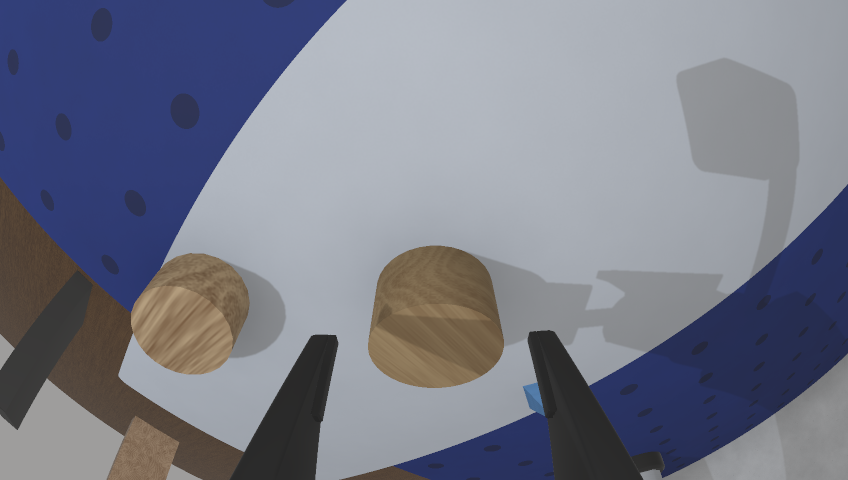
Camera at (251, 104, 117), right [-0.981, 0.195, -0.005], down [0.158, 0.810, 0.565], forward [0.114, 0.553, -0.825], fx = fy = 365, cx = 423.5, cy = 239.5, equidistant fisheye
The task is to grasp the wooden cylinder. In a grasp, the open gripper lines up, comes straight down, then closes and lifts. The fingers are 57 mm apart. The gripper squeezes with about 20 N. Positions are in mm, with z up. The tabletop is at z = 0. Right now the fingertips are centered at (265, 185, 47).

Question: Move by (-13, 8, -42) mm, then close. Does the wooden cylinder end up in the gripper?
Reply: No.

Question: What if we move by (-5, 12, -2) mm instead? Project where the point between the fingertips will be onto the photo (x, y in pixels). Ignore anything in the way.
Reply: (455, 355)

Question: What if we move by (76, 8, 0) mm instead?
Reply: (234, 368)

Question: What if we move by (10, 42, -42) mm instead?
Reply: (426, 329)

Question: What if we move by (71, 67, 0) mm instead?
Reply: (309, 439)

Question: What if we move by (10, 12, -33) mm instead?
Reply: (411, 297)

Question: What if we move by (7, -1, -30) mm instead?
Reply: (410, 275)

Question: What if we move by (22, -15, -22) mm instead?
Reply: (356, 266)
